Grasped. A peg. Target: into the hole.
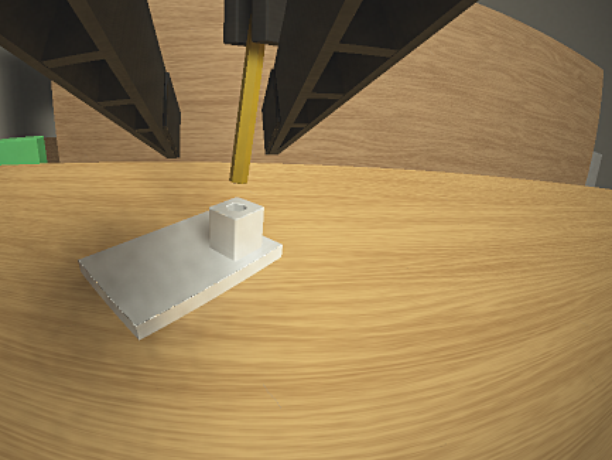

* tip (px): (238, 182)
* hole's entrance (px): (236, 207)
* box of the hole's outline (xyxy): [226, 203, 246, 211]
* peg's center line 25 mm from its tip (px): (245, 124)
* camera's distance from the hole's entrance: 14.3 cm
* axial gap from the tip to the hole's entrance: 11 mm
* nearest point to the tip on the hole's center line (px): (237, 182)
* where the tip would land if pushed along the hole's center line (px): (237, 206)
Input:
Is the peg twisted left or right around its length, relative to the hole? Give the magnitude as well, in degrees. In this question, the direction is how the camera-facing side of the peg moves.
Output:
Unclear from this view: probably between 22 degrees left and 14 degrees right. A closer look or another angle would help.
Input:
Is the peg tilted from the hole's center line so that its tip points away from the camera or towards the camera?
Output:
towards
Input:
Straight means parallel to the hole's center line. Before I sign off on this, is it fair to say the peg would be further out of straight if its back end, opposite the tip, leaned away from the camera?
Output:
Yes
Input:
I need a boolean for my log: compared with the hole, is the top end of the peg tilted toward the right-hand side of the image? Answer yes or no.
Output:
yes
